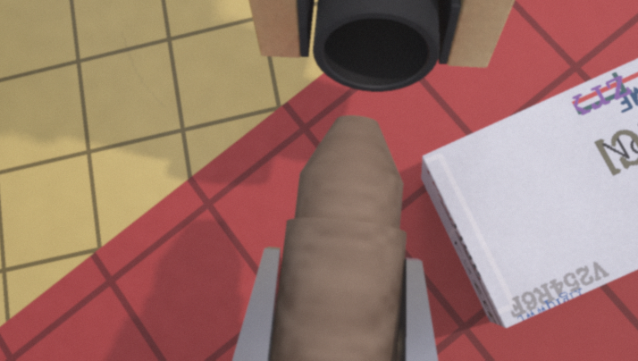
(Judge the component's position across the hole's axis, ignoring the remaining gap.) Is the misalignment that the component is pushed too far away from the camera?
Yes
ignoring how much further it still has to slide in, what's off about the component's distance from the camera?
it's too far
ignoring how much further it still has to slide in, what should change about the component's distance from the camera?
make it closer
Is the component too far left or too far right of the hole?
left
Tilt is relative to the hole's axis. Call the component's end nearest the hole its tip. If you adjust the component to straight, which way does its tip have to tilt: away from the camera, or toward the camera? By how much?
Away from the camera, 17.5 degrees
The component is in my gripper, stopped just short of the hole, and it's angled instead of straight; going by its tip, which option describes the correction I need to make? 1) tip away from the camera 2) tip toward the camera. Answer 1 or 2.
1
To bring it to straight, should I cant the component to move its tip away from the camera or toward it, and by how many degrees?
Tip away from the camera, 17.5°
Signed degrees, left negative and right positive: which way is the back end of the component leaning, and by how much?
-2.9°
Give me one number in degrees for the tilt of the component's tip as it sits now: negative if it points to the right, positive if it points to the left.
-2.9°
